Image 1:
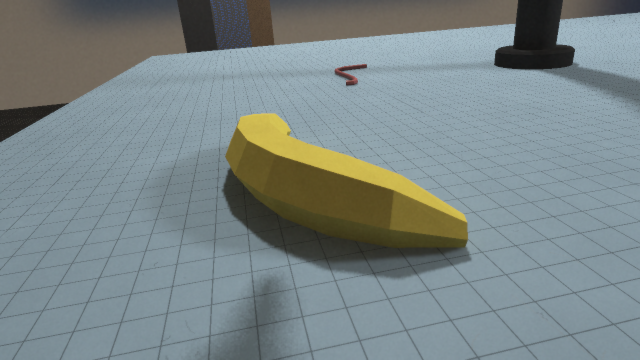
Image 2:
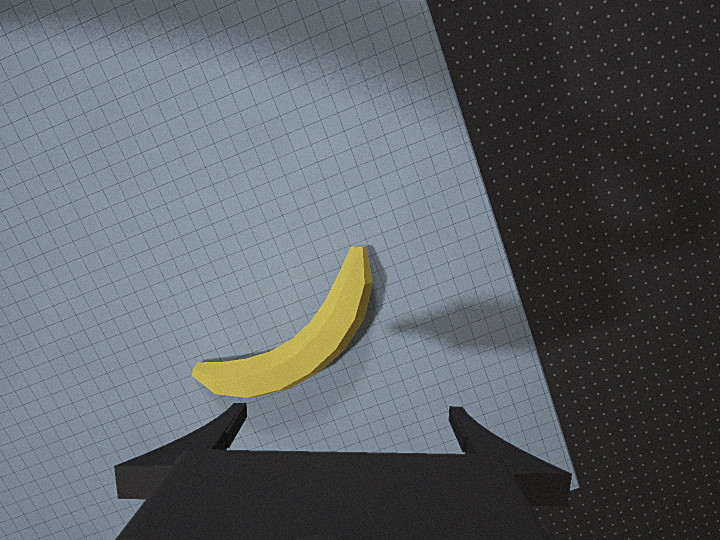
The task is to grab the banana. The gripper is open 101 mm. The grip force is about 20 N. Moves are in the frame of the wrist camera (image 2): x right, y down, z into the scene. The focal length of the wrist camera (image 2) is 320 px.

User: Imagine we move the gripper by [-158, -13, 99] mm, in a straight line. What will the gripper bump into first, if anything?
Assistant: Nothing

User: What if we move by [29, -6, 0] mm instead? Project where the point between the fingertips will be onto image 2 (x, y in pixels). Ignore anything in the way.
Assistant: [406, 399]

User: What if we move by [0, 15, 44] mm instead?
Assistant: [350, 404]

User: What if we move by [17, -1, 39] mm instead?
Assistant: [378, 382]

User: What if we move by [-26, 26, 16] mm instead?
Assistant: [301, 445]

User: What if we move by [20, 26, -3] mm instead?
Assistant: [387, 466]

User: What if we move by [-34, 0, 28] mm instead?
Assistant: [291, 390]

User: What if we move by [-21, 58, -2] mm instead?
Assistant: [306, 529]

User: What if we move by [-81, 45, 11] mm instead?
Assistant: [197, 486]
